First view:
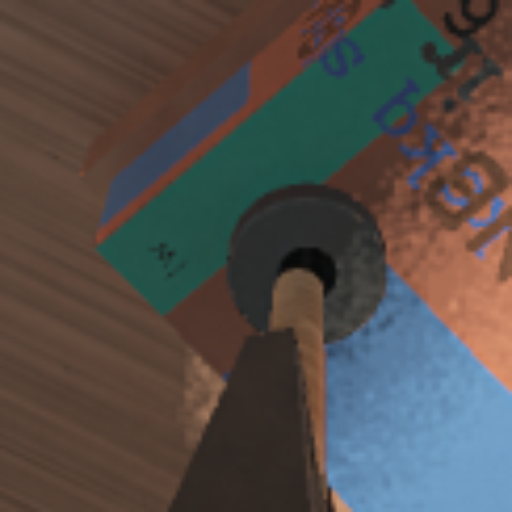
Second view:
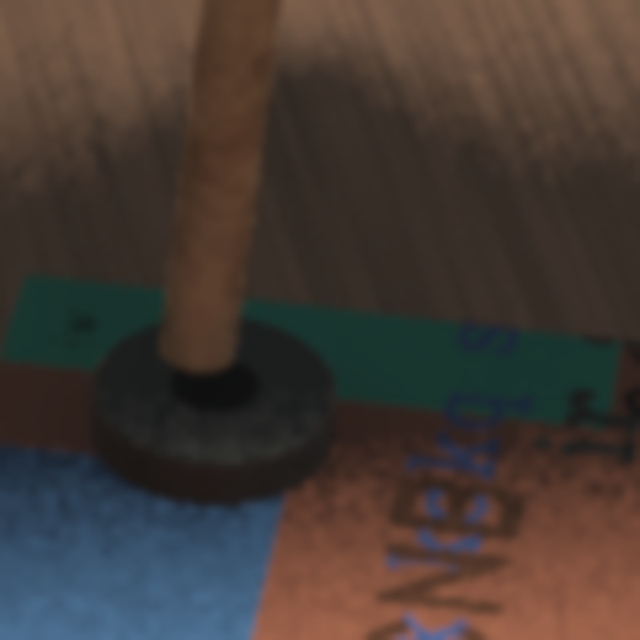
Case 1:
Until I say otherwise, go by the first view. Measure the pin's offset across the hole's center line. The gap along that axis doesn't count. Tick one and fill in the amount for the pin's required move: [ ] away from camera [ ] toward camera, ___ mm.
Toward camera, 1.0 mm
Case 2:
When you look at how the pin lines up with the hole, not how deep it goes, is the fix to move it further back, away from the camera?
No
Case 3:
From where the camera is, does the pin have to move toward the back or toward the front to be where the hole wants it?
front
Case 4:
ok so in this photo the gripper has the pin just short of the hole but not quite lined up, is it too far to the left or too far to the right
too far to the left
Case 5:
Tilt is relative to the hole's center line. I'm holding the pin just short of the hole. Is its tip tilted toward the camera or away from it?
Away from the camera.
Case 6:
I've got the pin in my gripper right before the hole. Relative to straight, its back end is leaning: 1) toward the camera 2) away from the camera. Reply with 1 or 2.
1
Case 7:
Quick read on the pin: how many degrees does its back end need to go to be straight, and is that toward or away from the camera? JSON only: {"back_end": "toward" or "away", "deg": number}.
{"back_end": "away", "deg": 7}
